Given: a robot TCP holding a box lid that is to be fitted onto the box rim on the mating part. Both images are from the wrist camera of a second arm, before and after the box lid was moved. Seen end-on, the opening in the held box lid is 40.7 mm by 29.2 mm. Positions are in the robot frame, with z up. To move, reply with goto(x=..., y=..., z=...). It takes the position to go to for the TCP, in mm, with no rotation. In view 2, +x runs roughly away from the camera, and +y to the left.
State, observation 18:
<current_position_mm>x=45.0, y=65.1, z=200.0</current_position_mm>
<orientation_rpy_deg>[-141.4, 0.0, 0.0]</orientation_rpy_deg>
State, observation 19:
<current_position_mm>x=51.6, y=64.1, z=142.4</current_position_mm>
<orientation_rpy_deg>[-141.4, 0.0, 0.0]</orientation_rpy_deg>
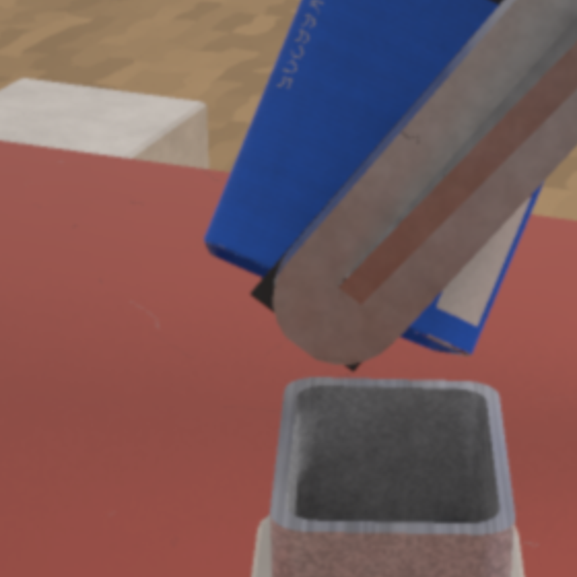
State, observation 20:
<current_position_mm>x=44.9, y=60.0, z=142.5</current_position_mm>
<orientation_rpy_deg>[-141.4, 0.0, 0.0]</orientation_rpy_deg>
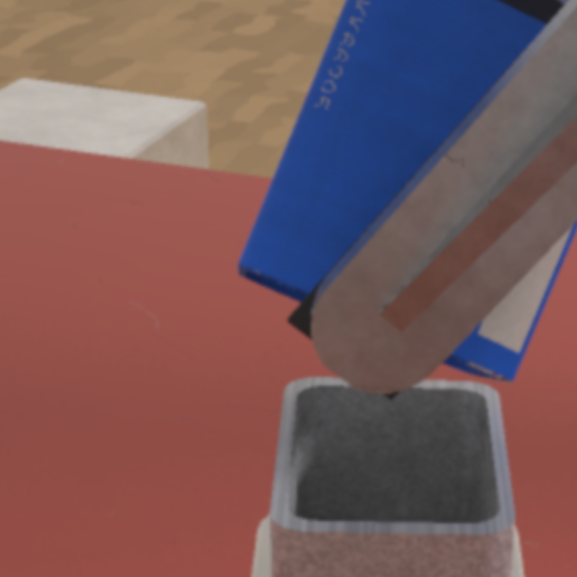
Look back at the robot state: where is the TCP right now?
x=44.9, y=60.0, z=142.5
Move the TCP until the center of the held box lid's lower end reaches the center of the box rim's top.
goto(x=44.7, y=56.6, z=126.7)
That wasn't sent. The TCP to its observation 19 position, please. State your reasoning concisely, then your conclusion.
Now at x=44.9, y=60.0, z=142.5
Move by x=6.7, y=4.1, z=-0.1
x: 44.9 + 6.7 = 51.6
y: 60.0 + 4.1 = 64.1
z: 142.5 - 0.1 = 142.4
=> goto(x=51.6, y=64.1, z=142.4)
